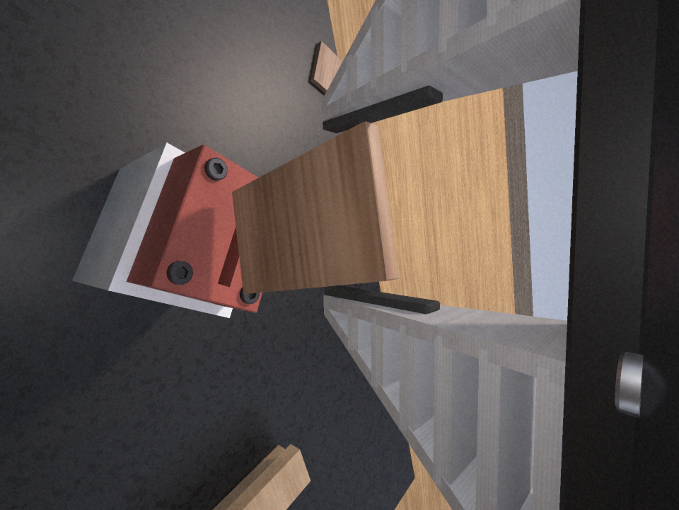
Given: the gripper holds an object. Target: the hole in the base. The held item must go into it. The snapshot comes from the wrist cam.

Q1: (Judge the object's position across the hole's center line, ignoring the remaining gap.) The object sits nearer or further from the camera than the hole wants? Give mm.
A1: Nearer, 3.9 mm.
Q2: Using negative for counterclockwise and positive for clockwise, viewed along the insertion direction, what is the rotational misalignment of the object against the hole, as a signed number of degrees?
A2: -22°
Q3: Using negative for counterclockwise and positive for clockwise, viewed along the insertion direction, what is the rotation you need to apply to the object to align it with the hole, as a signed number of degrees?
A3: +22°
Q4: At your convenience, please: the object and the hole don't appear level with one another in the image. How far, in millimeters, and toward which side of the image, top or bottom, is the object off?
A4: Toward the bottom, 1.0 mm
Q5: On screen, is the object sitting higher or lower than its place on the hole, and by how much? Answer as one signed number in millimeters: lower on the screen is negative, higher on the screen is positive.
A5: -1.0 mm
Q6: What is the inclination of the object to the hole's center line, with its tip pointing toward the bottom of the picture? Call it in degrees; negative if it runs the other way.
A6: 8
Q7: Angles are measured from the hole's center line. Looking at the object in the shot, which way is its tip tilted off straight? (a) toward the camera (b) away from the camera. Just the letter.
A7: b
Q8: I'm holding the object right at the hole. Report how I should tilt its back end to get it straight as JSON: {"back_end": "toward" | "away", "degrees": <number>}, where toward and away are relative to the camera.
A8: {"back_end": "away", "degrees": 2}
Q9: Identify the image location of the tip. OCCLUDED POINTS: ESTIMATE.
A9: [243, 242]
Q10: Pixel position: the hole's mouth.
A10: [238, 239]
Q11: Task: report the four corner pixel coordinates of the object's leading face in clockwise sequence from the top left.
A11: [231, 192], [243, 193], [254, 292], [243, 294]
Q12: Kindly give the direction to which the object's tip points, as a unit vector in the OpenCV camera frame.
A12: [-0.70, 0.13, 0.70]
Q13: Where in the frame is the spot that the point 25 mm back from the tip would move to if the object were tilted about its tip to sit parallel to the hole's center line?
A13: [298, 240]
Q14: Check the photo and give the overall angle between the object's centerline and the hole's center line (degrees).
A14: 8
